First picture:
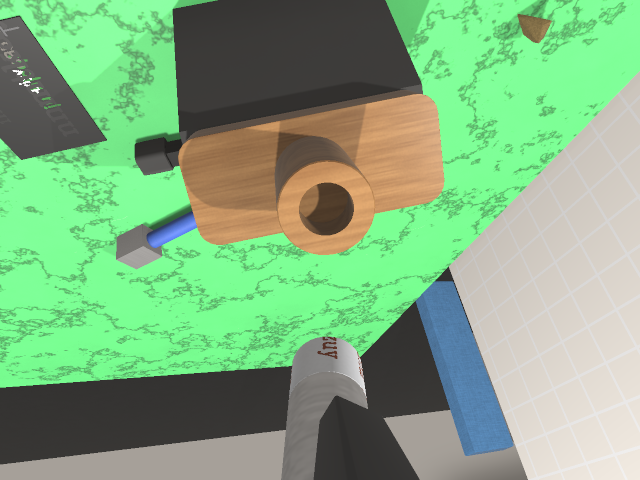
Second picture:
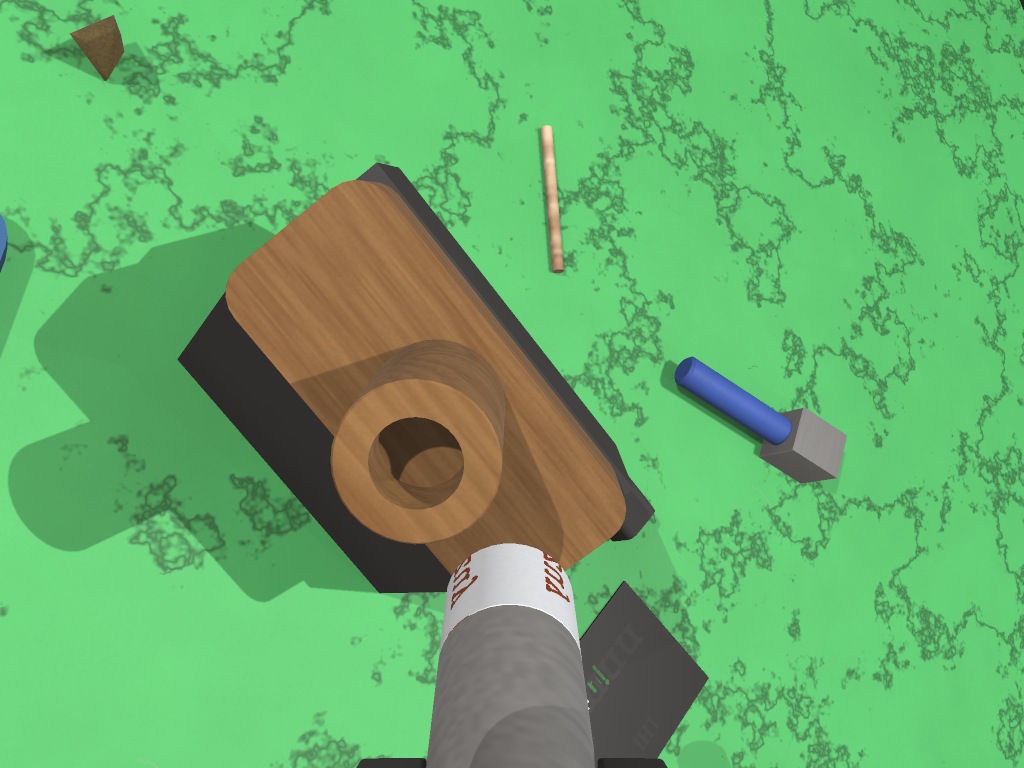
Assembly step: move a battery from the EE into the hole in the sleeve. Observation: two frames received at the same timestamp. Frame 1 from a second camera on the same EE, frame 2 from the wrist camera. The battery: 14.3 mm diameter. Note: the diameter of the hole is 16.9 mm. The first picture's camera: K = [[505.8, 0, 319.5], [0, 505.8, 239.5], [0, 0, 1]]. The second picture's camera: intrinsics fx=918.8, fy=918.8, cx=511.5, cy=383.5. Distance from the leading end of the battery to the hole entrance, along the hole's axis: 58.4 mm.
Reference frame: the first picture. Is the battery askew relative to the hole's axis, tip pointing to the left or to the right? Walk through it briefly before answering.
Tip at [326, 366]
10 mm back along its center line: [327, 395]
If it were straight, that would be at [332, 397]
The difference has a component of 4.6 px to the left
At about 5.34 px/mm, that's 4.6 / 5.34 = 0.9 mm
Its rear end leans asin(0.9 / 10) = 5° that way, so its tip points to the right
Final answer: right

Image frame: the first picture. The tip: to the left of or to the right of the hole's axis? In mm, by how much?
10.0 mm left

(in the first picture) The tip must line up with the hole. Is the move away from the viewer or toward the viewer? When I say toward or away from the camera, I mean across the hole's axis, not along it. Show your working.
The first picture: tip at [326, 366], hole at [326, 209]
The second picture: tip at [509, 598], hole at [416, 463]
Let g be the gap along the axis, d the offset away from the first picture's camera, and s the offset to the right in the first picture
s ≈ -10.0 mm
In the first picture it looks 30.1 mm out along the axis: 0.31 g + 0.94 d + 0.1 s = 30.1
In the second picture it looks 10.6 mm out along the axis: 0.3 g - 0.85 d - 0.44 s = 10.6
Solving: g = 59.1 mm, d = 13.6 mm
Final answer: toward

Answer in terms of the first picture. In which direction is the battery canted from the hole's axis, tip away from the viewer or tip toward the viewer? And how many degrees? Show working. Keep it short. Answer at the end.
Tip at [326, 366]
10 mm back along its center line: [327, 395]
If it were straight, that would be at [332, 397]
The difference has a component of 2.7 px toward the viewer
At about 4.39 px/mm, that's 2.7 / 4.39 = 0.6 mm
Its rear end leans asin(0.6 / 10) = 3° that way, so its tip points away from the viewer
Final answer: 3 degrees away

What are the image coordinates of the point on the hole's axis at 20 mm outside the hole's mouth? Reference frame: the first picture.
[334, 231]

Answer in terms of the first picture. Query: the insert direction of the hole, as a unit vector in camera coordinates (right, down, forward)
[-0.10, -0.35, 0.93]

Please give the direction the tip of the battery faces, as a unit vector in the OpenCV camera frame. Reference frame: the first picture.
[0.00, -0.31, 0.95]

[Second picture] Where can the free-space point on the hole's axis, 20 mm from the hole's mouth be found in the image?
[402, 501]

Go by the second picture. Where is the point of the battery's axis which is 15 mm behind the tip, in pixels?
[510, 680]

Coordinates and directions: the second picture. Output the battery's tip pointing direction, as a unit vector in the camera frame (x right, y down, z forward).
[-0.01, -0.30, 0.95]

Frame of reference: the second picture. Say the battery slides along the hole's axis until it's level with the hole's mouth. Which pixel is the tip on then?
[511, 455]

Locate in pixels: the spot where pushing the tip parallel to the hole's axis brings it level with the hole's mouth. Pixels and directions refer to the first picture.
[306, 257]
